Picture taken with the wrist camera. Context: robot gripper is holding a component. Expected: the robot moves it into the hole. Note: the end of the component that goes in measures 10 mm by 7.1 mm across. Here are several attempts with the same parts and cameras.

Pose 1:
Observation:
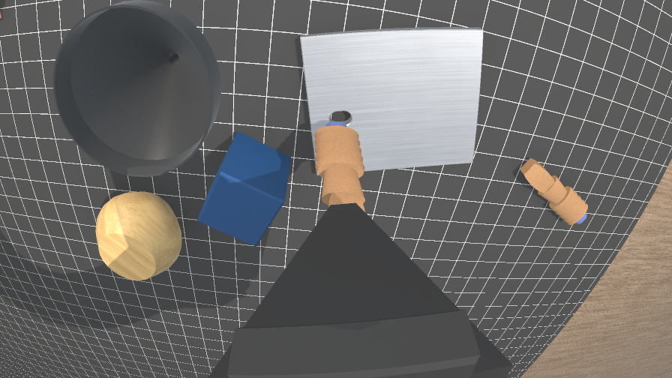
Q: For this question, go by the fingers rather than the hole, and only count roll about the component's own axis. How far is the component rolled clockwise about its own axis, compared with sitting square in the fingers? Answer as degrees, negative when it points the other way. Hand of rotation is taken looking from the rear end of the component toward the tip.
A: 10

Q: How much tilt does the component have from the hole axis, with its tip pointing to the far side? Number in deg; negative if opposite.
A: -8

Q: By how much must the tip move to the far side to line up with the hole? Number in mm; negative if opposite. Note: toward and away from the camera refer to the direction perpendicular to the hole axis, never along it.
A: -0.1

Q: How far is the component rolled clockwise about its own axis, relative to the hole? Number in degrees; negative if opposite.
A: 11

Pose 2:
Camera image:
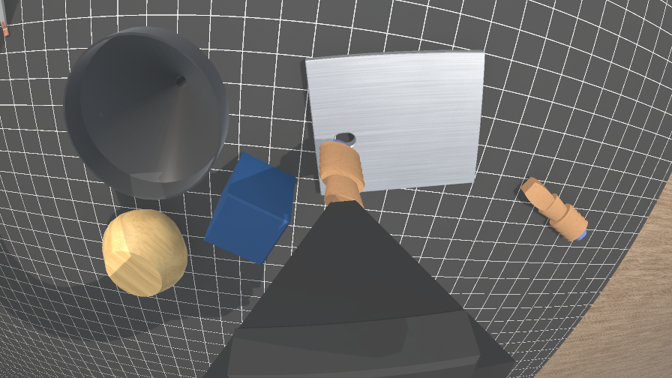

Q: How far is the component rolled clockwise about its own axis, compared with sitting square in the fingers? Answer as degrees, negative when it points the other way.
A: 28

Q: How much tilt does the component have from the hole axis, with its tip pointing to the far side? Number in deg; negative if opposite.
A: 0

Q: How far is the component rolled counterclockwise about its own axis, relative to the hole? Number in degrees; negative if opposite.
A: -28

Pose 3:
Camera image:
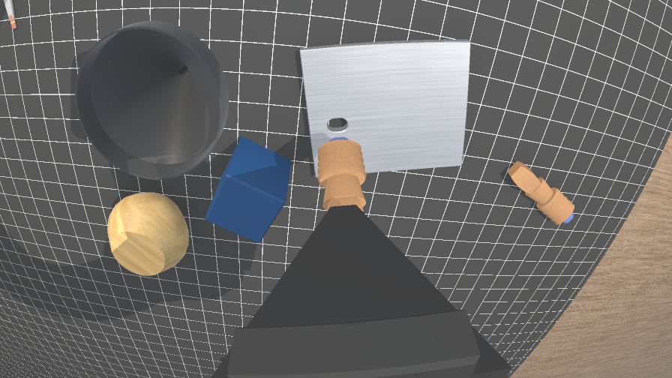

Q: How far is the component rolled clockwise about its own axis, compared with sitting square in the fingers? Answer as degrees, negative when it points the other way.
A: 0

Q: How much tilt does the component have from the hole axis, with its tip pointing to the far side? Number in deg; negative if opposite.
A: 0

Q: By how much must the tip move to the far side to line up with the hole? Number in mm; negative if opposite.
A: 0.0

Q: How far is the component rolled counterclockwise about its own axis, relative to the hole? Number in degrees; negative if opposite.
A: 0

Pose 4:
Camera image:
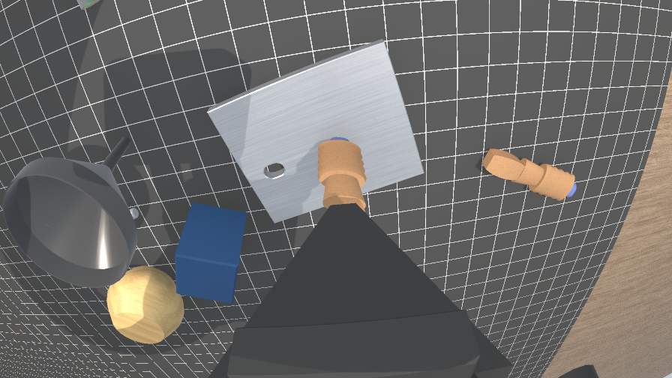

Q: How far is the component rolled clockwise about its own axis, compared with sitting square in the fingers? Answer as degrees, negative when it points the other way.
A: 12

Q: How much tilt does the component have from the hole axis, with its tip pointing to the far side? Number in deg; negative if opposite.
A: 2

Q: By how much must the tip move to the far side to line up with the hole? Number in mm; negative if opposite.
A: 14.9

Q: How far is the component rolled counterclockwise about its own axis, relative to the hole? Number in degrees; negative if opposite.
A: -27

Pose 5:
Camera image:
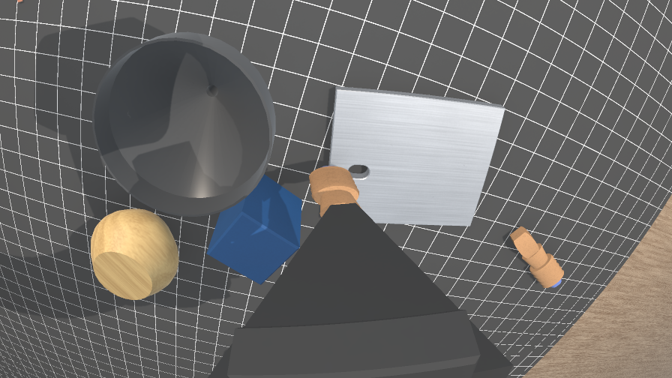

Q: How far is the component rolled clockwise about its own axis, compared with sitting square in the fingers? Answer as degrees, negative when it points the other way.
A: 6

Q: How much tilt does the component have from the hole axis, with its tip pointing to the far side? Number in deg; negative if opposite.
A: 10

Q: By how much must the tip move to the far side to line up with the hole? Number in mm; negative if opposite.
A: 3.6

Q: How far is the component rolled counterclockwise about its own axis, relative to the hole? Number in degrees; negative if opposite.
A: 5

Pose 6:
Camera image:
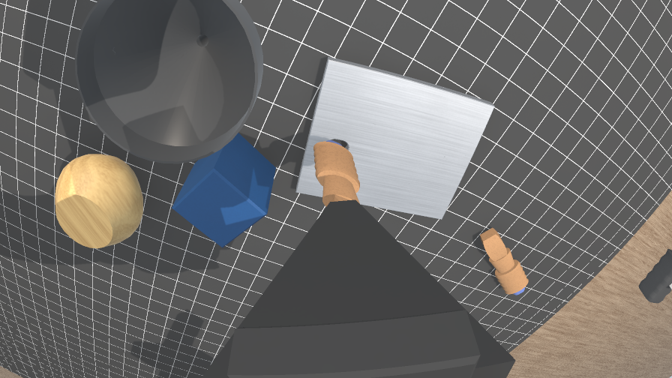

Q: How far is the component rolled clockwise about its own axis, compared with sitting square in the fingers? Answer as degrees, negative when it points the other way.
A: 32

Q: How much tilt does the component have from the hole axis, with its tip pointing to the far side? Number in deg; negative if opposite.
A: 2

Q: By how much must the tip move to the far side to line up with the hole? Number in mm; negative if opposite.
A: 2.2

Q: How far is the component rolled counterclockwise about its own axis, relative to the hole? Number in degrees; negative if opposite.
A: -13

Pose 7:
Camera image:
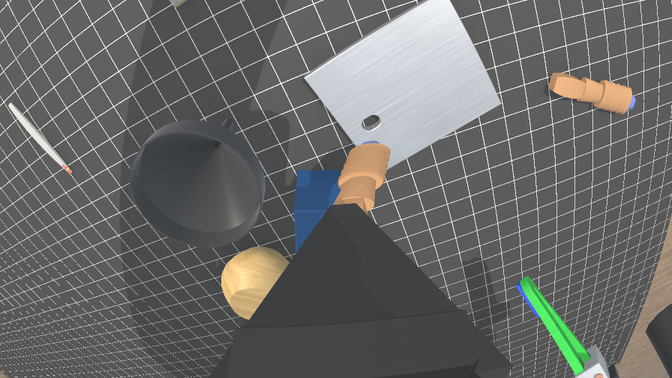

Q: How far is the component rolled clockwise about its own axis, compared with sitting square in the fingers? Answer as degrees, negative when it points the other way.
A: -11

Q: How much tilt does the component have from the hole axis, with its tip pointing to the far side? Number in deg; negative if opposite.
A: 5

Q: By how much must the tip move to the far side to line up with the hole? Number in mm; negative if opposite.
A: 2.2

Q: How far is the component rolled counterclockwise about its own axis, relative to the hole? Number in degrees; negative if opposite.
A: -18

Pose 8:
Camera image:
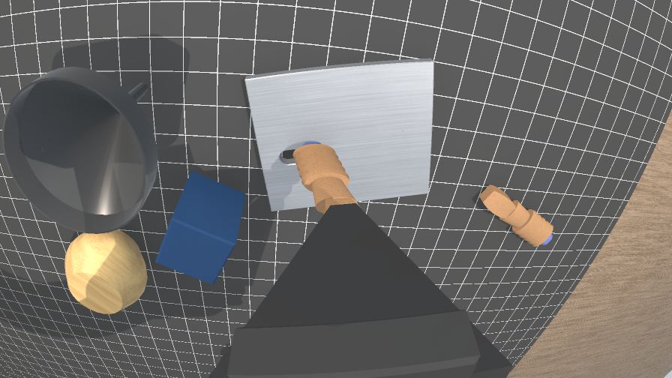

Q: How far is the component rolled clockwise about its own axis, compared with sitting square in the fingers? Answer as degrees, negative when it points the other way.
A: 11

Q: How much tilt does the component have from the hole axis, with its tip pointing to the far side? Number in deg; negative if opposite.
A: 1

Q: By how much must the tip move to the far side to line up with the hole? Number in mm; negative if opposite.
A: 5.8

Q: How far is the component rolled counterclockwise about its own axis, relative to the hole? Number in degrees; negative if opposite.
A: -11
